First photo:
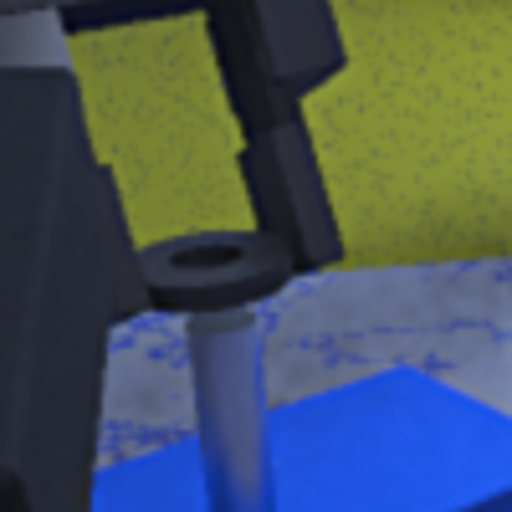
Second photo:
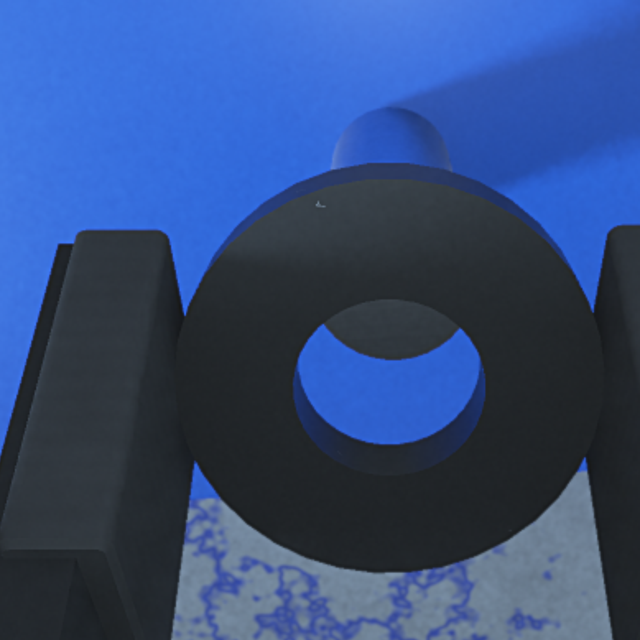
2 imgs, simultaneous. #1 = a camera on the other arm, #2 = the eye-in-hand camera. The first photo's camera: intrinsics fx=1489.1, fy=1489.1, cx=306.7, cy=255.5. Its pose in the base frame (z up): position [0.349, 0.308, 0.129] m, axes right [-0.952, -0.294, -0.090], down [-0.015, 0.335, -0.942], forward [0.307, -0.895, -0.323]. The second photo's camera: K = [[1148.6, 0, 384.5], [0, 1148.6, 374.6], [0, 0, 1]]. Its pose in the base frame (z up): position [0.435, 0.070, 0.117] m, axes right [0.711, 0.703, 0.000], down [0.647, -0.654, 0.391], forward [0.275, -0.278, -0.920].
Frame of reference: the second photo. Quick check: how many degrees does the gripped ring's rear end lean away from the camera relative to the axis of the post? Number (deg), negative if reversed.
0

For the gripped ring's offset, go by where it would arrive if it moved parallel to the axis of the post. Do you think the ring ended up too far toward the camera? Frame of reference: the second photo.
No

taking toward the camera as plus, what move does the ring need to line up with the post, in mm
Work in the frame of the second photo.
+4.9 mm
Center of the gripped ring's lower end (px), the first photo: (209, 283)
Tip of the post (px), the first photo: (220, 320)
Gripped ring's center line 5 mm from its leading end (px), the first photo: (206, 260)
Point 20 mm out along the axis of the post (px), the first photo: (209, 226)
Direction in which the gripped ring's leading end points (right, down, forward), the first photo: [0.09, 0.94, 0.32]
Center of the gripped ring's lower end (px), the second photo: (389, 362)
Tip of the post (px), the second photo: (393, 283)
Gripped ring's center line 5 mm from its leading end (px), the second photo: (389, 386)
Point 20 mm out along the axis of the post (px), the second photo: (395, 371)
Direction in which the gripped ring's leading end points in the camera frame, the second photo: [0.00, -0.39, 0.92]
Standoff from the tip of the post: 0.65 cm
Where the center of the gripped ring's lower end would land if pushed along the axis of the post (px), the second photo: (388, 335)
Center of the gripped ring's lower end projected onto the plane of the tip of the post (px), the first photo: (212, 313)

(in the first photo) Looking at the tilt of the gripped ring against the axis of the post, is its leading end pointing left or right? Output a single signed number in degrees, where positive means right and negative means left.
0
